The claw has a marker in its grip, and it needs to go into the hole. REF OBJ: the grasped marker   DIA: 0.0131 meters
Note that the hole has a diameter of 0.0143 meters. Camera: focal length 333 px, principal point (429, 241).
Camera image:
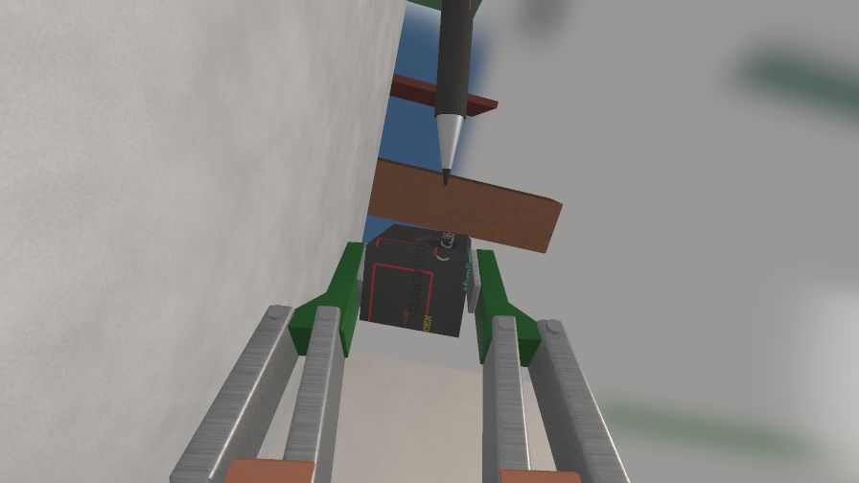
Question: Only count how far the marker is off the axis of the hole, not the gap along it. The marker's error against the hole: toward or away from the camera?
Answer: Away
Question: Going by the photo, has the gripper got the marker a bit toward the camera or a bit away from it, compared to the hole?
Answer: A bit away from the camera, 24.5 mm.
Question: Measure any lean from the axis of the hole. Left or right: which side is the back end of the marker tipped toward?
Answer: Left
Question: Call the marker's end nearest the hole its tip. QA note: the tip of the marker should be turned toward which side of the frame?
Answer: Left
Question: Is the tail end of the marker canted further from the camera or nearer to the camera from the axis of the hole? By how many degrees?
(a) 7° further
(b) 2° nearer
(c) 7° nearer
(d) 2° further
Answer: a
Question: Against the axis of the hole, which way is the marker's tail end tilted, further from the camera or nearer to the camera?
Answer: further
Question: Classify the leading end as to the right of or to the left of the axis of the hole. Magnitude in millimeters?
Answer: 0.0 mm
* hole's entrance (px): (437, 241)
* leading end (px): (445, 185)
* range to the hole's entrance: 12.1 cm
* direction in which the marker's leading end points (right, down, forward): [-0.06, 0.99, 0.11]
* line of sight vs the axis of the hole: 77°
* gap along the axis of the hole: 19.0 mm
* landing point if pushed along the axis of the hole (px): (439, 229)
